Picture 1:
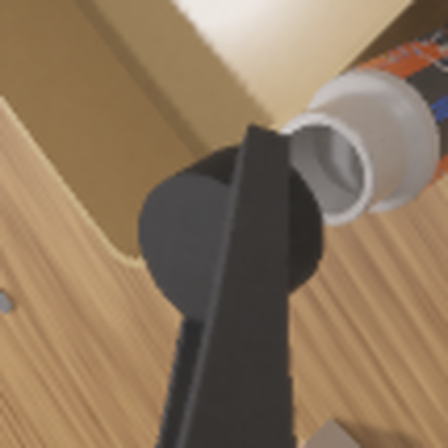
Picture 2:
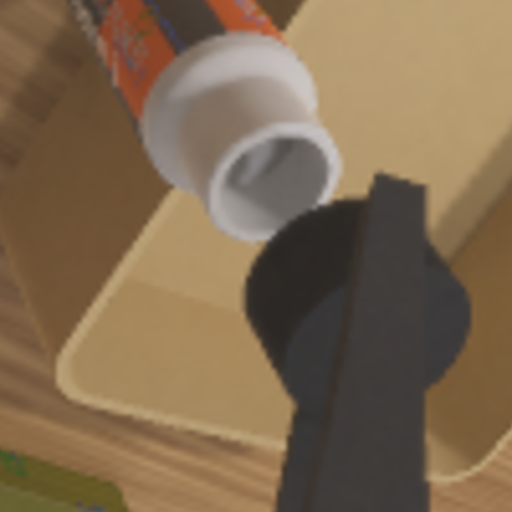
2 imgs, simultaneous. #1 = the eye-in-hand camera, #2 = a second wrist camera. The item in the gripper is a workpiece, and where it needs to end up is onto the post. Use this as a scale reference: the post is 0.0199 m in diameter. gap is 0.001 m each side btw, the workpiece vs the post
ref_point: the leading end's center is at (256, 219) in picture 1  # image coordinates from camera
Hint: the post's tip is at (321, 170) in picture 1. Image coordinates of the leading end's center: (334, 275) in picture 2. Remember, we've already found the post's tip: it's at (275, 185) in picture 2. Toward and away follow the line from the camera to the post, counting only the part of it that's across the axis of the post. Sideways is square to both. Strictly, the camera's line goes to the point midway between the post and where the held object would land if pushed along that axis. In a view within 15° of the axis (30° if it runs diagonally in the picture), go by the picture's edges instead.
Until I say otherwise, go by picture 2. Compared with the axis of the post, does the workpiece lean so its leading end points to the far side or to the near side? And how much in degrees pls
2° to the far side
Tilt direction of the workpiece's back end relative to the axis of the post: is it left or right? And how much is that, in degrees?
1° left
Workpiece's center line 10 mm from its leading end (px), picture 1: (220, 244)
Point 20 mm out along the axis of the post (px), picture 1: (256, 209)
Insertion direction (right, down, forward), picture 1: [0.47, -0.23, 0.85]
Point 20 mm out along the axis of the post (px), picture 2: (335, 276)
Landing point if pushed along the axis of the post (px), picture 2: (270, 179)
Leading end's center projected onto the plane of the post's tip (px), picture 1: (324, 177)
